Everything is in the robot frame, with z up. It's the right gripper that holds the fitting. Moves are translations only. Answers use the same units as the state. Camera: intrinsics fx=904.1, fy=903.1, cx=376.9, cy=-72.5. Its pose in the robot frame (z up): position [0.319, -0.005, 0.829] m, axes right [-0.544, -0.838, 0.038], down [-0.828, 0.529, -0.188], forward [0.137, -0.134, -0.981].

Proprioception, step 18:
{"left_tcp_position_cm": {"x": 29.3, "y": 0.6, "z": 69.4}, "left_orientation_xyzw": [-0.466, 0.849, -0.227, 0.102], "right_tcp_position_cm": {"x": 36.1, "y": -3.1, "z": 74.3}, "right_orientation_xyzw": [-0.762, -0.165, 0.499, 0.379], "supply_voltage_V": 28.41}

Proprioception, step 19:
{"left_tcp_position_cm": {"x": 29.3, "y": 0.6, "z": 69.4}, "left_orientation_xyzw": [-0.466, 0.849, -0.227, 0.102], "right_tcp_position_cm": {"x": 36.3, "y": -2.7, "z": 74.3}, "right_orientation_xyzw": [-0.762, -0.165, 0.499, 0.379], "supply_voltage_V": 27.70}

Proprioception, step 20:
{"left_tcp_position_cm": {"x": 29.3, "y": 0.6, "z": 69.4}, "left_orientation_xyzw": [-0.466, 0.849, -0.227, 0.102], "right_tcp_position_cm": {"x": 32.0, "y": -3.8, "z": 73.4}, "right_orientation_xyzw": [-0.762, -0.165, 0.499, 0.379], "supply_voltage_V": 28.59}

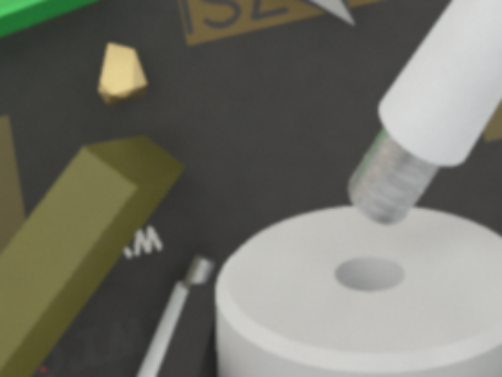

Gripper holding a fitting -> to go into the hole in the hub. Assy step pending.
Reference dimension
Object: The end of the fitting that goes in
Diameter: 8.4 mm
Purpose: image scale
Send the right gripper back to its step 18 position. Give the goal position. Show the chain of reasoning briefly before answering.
Now at {"x": 32.0, "y": -3.8, "z": 73.4}
Move by {"x": 4.1, "y": 0.7, "z": 0.9}
x: 32.0 + 4.1 = 36.1
y: -3.8 + 0.7 = -3.1
z: 73.4 + 0.9 = 74.3
So: {"x": 36.1, "y": -3.1, "z": 74.3}
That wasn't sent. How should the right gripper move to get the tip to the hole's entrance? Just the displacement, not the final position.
{"x": -0.7, "y": 0.6, "z": -0.2}
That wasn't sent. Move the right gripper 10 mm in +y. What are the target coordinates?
{"x": 32.0, "y": -2.8, "z": 73.4}
